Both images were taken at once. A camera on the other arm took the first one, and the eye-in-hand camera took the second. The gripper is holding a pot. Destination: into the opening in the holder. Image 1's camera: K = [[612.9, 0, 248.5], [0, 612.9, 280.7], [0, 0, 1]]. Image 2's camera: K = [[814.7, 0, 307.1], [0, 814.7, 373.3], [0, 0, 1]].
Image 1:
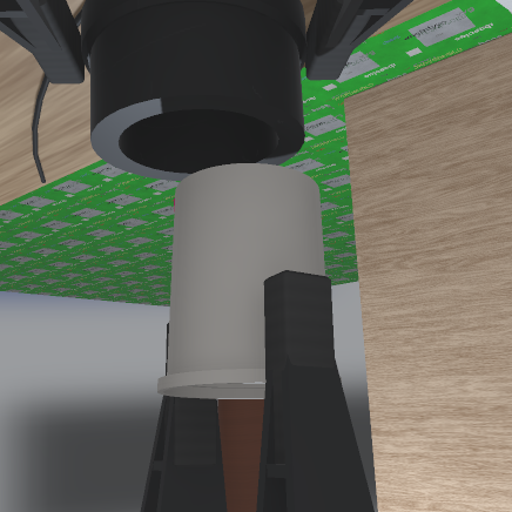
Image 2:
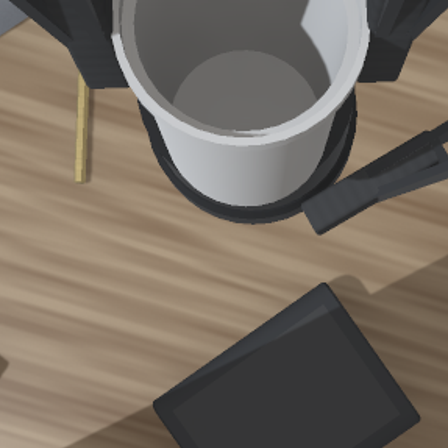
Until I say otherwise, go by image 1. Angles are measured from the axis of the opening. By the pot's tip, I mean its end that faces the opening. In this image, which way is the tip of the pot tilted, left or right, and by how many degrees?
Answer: Right, 2 degrees

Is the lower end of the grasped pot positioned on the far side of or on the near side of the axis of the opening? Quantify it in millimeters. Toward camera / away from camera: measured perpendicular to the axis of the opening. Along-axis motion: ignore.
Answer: 4.5 mm to the far side

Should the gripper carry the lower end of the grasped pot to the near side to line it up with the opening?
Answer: Yes

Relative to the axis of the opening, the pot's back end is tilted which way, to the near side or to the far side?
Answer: Near side

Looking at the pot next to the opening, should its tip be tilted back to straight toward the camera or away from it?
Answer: Its tip should be tilted back toward the camera.

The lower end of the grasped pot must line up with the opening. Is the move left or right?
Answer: Left

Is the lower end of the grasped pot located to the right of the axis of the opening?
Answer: Yes
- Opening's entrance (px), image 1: (199, 145)
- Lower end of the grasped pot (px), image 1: (247, 195)
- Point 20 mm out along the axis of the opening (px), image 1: (203, 253)
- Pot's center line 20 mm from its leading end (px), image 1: (248, 300)
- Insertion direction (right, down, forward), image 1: [-0.05, -0.98, 0.18]
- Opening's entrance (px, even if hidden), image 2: (245, 84)
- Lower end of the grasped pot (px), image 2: (246, 126)
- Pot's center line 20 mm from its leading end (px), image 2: (243, 74)
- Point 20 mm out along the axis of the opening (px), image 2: (236, 40)
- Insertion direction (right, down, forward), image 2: [-0.01, -0.02, 1.00]
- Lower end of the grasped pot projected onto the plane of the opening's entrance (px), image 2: (249, 139)
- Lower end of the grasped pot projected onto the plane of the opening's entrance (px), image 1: (245, 153)
